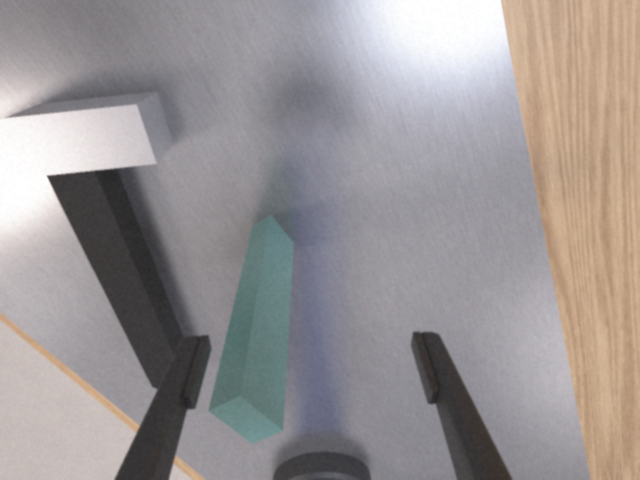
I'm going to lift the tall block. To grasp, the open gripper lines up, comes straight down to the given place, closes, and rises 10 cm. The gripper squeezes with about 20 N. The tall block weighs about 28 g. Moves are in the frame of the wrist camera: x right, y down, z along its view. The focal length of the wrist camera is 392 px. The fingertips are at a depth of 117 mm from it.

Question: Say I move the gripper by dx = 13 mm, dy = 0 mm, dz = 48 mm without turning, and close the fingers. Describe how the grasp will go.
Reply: A finger hits the tall block on the way in.

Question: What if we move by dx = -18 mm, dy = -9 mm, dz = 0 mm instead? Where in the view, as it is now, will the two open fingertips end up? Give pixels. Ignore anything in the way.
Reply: (149, 311) and (351, 308)

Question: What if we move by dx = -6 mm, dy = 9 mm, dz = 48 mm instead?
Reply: (228, 334) and (371, 332)

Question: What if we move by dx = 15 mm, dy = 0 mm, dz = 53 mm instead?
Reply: (280, 309) and (417, 307)

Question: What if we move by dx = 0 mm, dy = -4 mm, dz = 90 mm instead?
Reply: (258, 288) and (371, 286)
